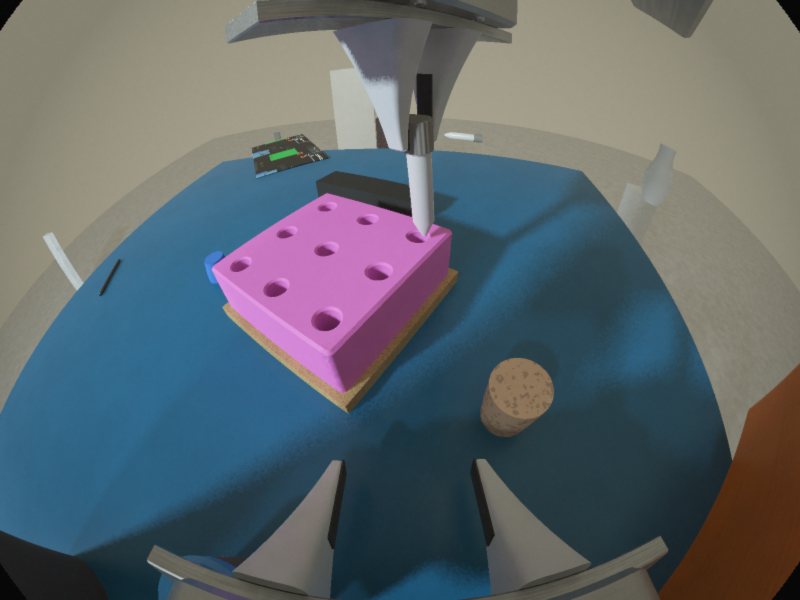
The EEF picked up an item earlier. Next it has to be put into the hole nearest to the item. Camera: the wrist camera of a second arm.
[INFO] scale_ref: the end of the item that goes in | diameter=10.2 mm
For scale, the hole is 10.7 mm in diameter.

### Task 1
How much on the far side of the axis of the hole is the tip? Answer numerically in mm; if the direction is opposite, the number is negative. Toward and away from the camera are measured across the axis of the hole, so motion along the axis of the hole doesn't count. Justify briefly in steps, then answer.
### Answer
Tip at [424, 234], hole at [418, 235]
Gap along the axis ≈ 2.6 mm
Pushed straight in, it lands at [424, 239]
Its miss has a component of 3.1 px nearer to the camera
Scale that way ≈ 1.1 px/mm
Offset = 3.1 / 1.1 = 2.8 mm
Final answer: -2.8
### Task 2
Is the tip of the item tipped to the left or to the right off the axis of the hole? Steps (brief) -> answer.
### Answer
Tip at [424, 234]
50 mm back along its center line: [417, 138]
If it were straight, that would be at [426, 134]
The difference has a component of 8.8 px to the left
At about 2.5 px/mm, that's 8.8 / 2.5 = 3.5 mm
Its upper end leans asin(3.5 / 50) = 4° that way, so its tip points to the right
Final answer: Right
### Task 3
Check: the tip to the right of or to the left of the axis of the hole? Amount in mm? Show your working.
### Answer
Tip at [424, 234], hole at [418, 235]
Gap along the axis ≈ 2.6 mm
Pushed straight in, it lands at [424, 239]
Its miss has a component of 6.5 px to the right
Scale that way ≈ 2.0 px/mm
Offset = 6.5 / 2.0 = 3.2 mm
Final answer: Right, 3.2 mm
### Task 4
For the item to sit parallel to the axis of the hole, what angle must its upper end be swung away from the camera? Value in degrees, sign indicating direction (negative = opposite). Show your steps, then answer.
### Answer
If it were straight, the item would be seen about 57° from end-on
It's seen about 51° from end-on
Its upper end leans 57 - 51 = 6° nearer to the camera, so its tip points further from the camera
Final answer: 6
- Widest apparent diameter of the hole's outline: 21 px
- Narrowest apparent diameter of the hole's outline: 11 px
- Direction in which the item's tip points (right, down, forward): [0.10, 0.64, 0.76]
